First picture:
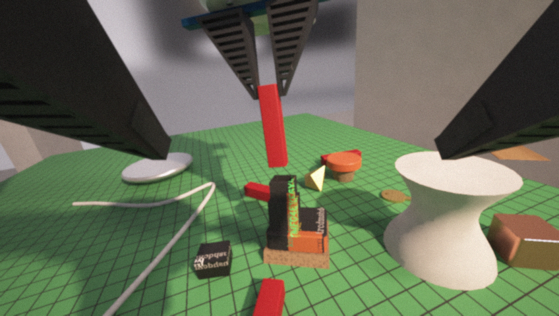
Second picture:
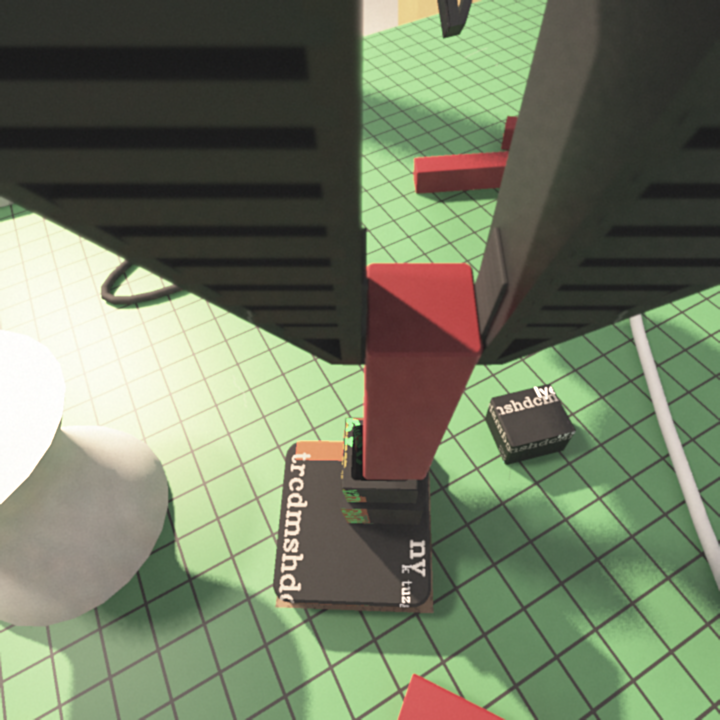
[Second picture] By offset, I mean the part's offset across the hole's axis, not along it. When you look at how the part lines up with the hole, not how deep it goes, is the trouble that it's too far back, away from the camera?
No

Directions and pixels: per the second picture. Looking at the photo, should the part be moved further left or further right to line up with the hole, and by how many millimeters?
Further left, 3 mm

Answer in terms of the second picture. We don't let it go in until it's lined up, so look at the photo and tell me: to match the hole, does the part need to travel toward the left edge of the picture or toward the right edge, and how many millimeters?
Toward the left edge, 3 mm

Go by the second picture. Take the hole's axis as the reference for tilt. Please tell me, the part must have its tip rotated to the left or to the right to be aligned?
To the right.

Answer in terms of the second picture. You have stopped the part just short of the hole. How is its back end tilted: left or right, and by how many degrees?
Right, 4°

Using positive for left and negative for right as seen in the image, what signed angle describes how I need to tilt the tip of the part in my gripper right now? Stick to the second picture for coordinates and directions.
-4°

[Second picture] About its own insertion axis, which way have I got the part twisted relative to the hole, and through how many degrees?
Counterclockwise, through 2 degrees.
